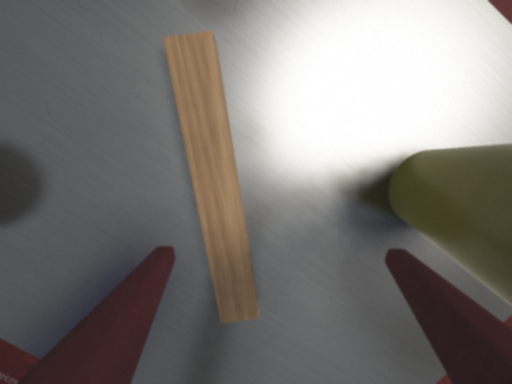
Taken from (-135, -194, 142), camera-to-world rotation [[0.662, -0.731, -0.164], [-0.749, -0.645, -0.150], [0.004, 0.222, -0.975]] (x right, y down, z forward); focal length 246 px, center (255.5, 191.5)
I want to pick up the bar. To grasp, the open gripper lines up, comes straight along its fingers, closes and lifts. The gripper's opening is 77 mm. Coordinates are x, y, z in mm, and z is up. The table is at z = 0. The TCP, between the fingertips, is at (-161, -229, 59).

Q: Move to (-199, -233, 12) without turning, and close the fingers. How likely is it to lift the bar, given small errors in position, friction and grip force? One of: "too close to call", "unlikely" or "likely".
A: too close to call

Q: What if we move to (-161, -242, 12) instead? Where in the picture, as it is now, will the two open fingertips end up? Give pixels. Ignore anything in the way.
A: (221, 228) and (358, 230)

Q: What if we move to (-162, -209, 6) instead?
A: (175, 189) and (311, 191)

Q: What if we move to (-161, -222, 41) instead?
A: (176, 223) and (353, 226)
